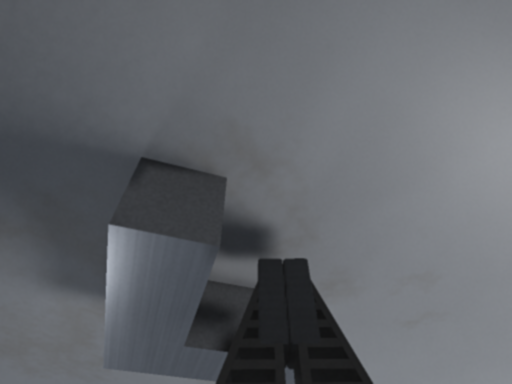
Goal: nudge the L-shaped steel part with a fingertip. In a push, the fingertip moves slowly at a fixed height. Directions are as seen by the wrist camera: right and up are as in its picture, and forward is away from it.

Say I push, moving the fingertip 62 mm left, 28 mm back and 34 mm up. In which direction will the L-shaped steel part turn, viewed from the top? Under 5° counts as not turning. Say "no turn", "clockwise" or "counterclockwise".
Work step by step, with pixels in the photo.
The push goes from (281, 273) to (70, 179).
In the photo, it goes mostly left.
The center of mass is at (194, 304). Projected to the push's height, it's at (195, 294).
The push's line passes above the center of mass.
Pushing left, above the center of mass, turns it counterclockwise.
Answer: counterclockwise

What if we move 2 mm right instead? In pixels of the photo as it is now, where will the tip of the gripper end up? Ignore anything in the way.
(288, 272)

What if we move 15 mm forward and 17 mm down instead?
(279, 305)

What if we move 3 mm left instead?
(274, 273)
